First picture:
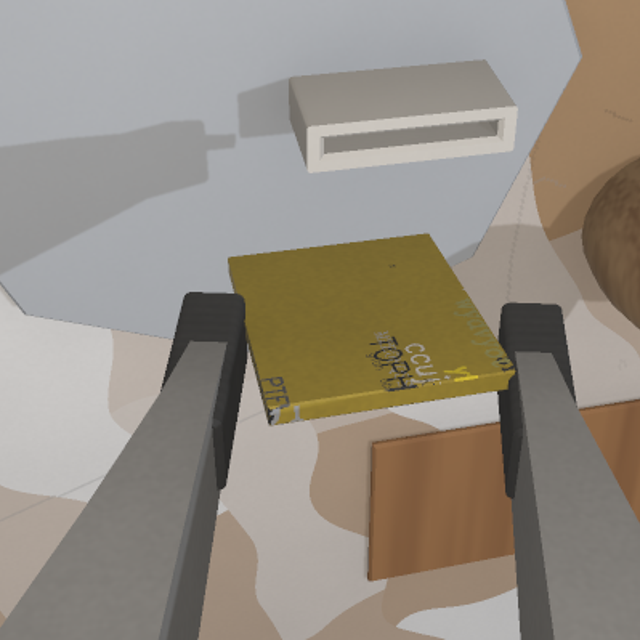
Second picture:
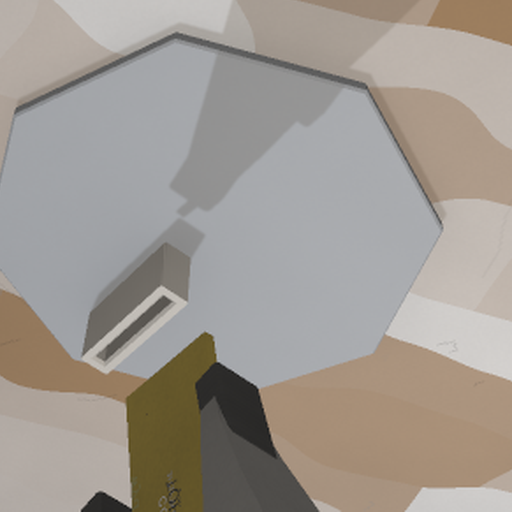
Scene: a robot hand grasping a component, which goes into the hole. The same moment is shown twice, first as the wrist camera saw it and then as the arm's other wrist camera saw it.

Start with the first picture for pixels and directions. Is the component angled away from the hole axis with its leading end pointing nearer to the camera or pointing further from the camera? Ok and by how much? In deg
further, 10.1 degrees
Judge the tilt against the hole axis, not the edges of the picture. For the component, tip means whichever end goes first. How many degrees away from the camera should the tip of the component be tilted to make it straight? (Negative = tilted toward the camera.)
-10.1°
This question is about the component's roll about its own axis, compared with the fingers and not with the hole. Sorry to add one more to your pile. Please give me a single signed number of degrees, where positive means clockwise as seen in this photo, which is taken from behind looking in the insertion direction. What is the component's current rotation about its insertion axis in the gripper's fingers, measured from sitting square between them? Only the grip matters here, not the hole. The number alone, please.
-2.9
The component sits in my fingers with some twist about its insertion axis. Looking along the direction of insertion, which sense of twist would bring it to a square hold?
Clockwise
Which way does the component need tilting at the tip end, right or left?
Right
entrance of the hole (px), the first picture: (413, 139)
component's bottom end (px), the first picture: (330, 252)
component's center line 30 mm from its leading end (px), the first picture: (390, 387)
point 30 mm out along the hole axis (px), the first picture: (480, 273)
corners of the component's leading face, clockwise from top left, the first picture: (227, 256), (428, 232), (428, 248), (228, 272)
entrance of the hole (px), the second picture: (132, 331)
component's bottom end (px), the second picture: (168, 367)
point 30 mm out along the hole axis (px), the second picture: (117, 447)
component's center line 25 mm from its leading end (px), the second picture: (180, 491)
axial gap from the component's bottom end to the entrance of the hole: 21 mm
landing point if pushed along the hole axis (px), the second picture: (175, 288)
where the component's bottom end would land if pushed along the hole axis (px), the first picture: (297, 157)
